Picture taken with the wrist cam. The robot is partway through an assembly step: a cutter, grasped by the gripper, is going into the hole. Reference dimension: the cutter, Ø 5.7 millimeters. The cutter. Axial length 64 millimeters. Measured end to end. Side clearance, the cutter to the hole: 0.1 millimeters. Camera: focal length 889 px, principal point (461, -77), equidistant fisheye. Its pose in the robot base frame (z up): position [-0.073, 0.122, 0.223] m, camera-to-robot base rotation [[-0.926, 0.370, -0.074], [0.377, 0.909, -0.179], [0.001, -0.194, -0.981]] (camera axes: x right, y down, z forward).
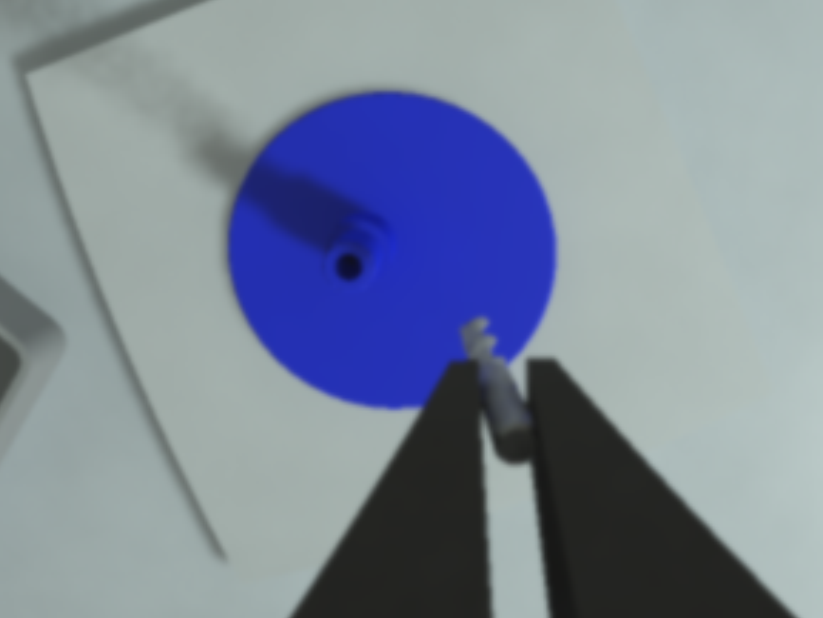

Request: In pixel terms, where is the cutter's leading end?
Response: (473, 326)
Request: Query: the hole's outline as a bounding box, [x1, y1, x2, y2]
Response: [334, 253, 363, 281]
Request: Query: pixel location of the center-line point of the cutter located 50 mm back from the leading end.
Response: (504, 410)
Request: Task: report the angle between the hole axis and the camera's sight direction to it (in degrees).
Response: 13.1 degrees
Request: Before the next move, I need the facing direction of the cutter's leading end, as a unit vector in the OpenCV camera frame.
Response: [-0.07, 0.22, 0.97]
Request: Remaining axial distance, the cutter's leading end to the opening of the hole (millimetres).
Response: Can't tell exactly when looking along the axis: probably 8 to 28 mm. A side view would settle it.
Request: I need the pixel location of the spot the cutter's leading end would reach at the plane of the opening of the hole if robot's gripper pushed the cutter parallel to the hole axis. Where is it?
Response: (472, 305)
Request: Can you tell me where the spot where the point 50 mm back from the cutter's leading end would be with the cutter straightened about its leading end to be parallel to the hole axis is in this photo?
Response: (479, 420)
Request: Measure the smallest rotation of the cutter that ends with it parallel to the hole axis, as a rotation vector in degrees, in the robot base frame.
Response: [0, 4, 0]
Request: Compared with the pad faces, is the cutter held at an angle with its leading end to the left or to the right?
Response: Left
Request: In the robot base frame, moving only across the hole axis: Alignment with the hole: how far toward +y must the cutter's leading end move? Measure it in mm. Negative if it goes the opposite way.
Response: -17
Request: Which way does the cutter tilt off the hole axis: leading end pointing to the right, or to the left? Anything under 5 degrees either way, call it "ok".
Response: ok
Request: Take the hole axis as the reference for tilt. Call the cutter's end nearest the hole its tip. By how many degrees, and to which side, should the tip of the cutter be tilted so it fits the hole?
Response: 3.8° to the right
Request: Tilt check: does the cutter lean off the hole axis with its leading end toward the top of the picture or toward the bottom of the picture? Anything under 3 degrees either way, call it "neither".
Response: neither
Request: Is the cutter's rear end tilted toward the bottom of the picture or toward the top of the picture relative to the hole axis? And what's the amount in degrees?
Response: Up, 1.6 degrees
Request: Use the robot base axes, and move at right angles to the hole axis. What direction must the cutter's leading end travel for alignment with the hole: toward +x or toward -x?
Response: +x
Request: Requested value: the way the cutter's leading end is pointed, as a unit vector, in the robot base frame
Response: [0.07, 0.00, -1.00]
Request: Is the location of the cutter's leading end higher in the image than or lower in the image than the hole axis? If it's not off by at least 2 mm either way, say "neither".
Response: Lower
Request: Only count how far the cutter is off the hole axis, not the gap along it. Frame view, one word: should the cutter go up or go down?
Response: up
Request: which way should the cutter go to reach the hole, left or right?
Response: left
